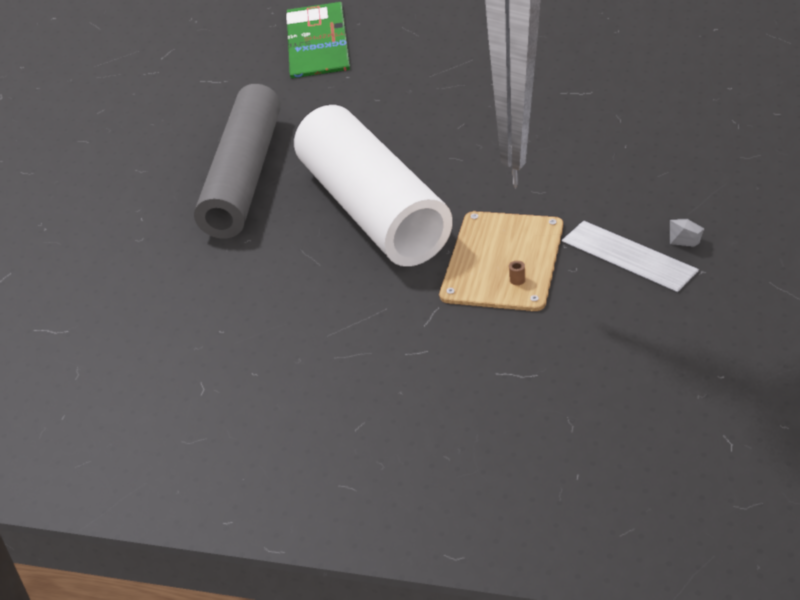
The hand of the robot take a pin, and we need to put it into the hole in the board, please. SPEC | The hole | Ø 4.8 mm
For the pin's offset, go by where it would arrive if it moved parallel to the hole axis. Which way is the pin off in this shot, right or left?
It's off to the right.
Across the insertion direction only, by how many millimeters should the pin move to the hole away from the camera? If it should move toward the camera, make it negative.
+2.2 mm
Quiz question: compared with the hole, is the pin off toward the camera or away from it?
Toward it
